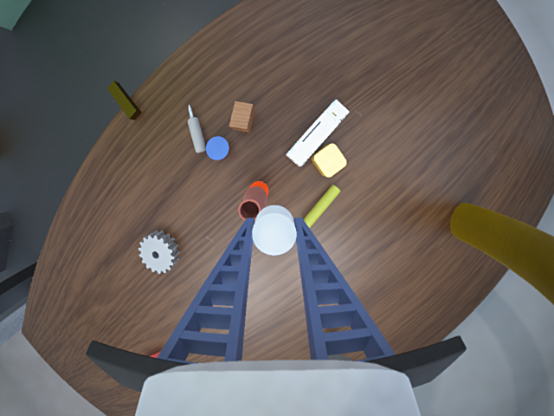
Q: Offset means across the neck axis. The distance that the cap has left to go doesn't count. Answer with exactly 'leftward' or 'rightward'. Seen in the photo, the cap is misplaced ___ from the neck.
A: rightward
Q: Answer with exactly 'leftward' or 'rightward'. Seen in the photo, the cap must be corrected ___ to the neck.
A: leftward
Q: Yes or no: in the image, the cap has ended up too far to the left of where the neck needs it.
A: No
